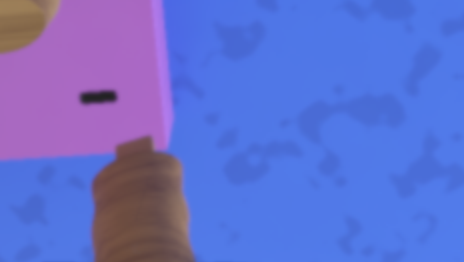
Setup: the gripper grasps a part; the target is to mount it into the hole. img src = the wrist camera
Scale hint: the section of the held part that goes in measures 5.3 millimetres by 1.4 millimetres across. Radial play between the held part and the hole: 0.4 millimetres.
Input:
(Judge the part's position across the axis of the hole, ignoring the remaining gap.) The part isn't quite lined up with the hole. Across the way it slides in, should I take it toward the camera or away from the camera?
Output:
away
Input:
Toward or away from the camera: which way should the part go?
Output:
Away from the camera
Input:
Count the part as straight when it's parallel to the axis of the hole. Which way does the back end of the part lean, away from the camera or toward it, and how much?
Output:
Toward the camera, 2 degrees.
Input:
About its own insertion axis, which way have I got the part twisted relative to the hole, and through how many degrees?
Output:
Counterclockwise, through 11 degrees.
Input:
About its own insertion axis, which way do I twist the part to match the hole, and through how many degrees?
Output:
Clockwise, through 11 degrees.
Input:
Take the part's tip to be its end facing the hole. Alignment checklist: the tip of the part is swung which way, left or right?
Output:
left
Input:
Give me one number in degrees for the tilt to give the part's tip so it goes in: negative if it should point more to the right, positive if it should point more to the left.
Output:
-7°
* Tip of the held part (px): (134, 144)
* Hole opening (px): (98, 97)
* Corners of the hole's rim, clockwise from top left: (78, 92), (116, 89), (118, 102), (79, 105)
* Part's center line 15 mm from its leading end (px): (137, 195)
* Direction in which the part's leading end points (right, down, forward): [0.03, -0.52, 0.85]
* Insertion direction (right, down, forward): [0.16, -0.52, 0.84]
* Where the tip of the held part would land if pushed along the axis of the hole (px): (153, 70)
